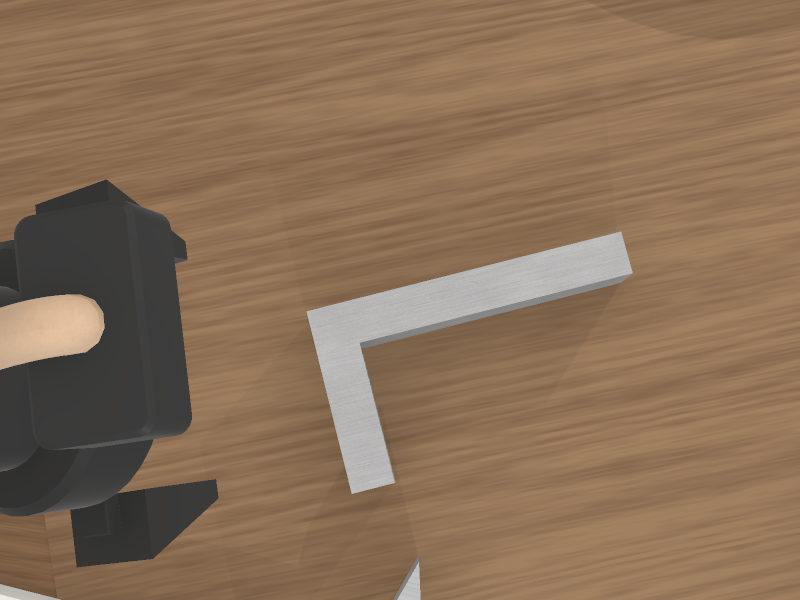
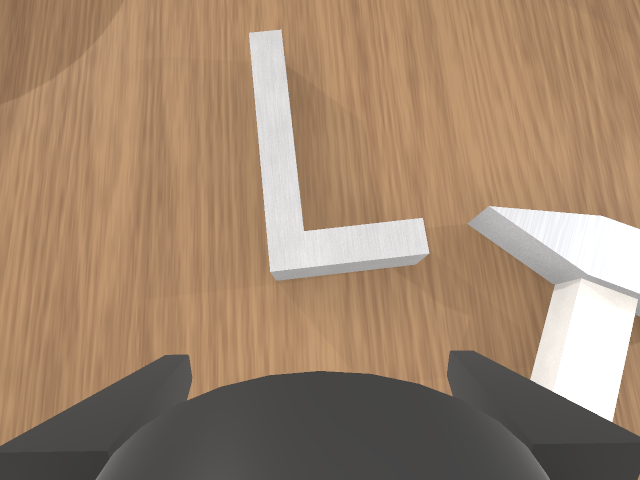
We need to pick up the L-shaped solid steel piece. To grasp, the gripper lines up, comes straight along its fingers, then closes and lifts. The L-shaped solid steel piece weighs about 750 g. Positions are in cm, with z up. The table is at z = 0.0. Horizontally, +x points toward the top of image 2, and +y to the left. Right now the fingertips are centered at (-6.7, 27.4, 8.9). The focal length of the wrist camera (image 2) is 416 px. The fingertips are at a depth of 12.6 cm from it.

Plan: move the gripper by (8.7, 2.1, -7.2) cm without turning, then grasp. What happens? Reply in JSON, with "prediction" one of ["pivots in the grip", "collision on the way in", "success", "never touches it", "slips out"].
{"prediction": "success"}
